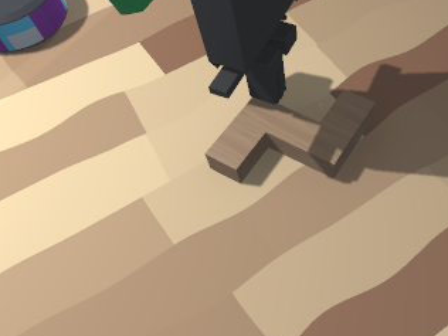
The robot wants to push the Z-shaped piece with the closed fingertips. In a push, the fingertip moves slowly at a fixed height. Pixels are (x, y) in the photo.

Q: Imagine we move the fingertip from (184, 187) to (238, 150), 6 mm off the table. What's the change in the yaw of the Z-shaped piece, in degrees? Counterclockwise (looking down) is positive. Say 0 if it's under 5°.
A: -7
